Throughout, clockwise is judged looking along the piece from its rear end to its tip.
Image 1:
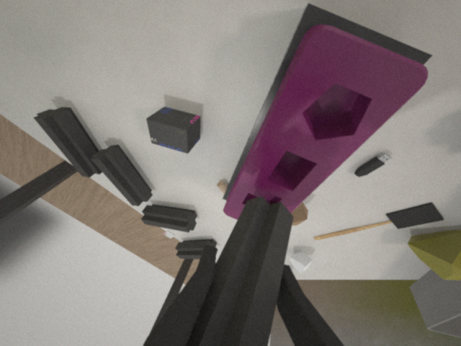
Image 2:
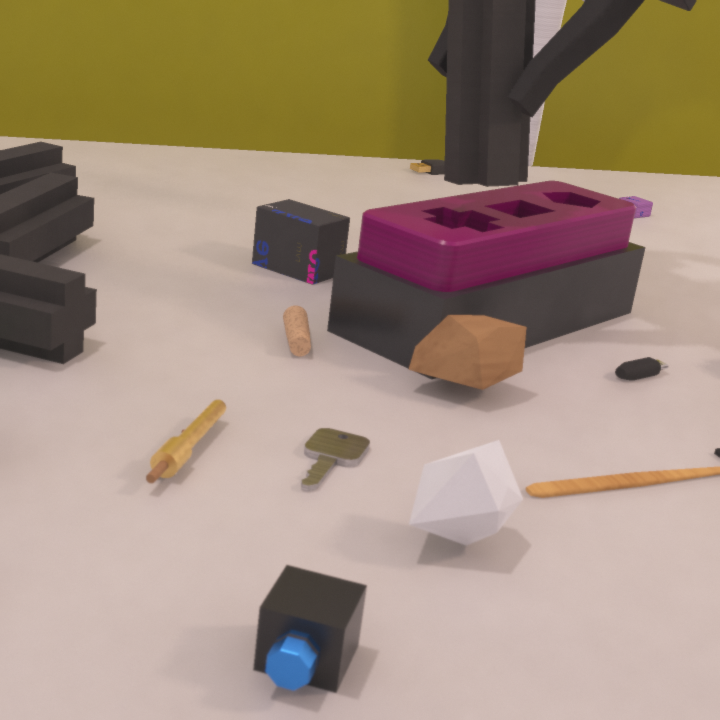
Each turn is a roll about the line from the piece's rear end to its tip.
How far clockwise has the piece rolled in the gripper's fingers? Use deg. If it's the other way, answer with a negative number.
27
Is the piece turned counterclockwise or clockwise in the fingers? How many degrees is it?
Clockwise, 27 degrees
